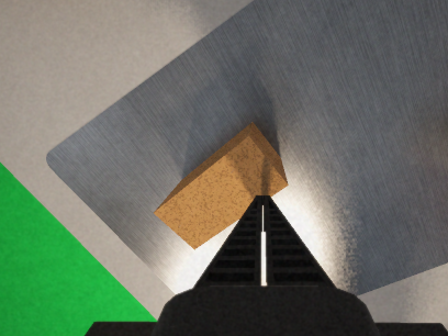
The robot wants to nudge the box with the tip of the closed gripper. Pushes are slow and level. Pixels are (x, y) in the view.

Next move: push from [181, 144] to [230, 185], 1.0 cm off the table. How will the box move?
It slides, and turns counterclockwise by about 30° (seen from above).
